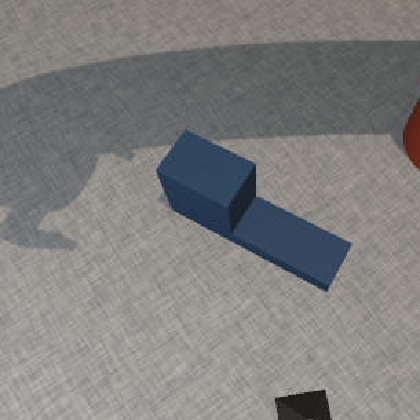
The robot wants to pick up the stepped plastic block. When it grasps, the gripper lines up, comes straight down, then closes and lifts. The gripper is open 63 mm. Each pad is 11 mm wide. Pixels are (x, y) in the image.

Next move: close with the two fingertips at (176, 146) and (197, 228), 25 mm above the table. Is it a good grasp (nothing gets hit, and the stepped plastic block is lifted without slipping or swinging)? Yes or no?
No
